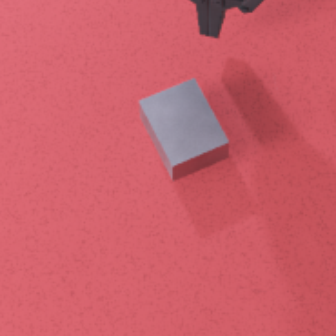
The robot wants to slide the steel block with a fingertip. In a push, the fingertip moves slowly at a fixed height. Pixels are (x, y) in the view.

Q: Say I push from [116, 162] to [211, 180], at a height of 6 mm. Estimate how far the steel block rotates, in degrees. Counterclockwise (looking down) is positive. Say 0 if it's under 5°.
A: 36

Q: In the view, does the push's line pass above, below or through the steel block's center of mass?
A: Below it

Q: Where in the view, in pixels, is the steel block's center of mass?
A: [183, 129]

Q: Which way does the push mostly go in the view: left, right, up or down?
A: right
